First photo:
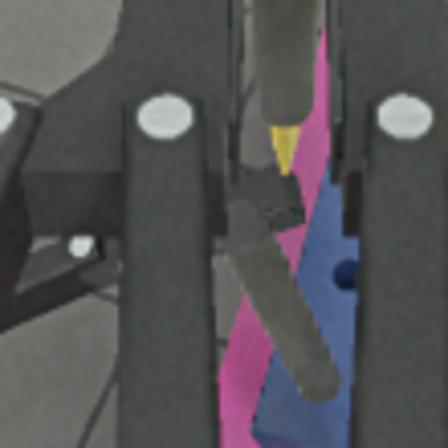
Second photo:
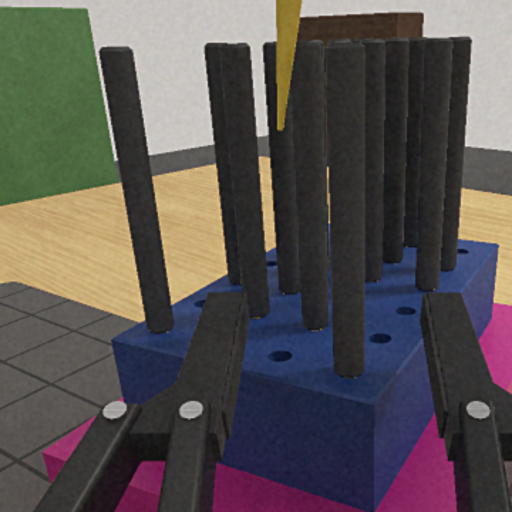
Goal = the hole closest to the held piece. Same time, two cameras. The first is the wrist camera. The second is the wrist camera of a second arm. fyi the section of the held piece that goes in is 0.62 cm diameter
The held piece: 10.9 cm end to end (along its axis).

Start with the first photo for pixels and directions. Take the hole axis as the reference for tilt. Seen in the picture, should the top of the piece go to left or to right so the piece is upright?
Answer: left
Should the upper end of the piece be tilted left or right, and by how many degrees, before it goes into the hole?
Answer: Left, 7 degrees
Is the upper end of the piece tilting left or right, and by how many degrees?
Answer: Right, 7 degrees
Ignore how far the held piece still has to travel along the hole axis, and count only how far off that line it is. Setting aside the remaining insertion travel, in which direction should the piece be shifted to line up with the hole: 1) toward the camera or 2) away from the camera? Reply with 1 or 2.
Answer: 2
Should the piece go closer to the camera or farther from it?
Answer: Farther
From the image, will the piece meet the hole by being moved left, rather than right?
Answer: No
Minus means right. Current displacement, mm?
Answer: 3.7 mm
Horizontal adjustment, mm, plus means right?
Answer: 3.7 mm
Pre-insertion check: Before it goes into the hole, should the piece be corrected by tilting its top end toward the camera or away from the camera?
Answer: Its top end should be tilted 8° away from the camera.
